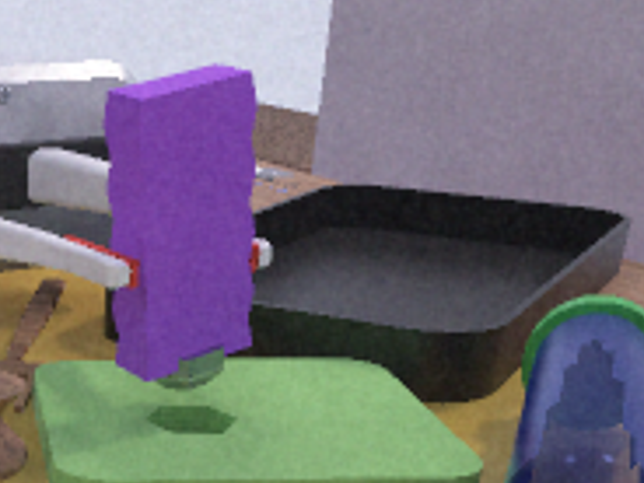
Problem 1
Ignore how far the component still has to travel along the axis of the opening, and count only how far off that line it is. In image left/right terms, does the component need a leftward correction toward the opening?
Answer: No

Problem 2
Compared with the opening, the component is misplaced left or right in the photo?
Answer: Left

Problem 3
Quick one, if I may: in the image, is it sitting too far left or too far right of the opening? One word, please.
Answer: left

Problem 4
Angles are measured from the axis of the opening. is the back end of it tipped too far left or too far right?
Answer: left

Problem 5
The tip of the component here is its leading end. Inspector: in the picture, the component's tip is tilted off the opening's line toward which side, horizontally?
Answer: Right

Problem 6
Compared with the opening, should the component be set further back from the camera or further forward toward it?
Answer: Further forward

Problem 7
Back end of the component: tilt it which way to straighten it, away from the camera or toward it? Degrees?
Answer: Away from the camera, 8°

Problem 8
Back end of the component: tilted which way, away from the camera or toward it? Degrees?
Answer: Toward the camera, 8°

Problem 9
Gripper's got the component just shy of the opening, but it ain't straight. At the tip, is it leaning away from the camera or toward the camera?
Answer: Away
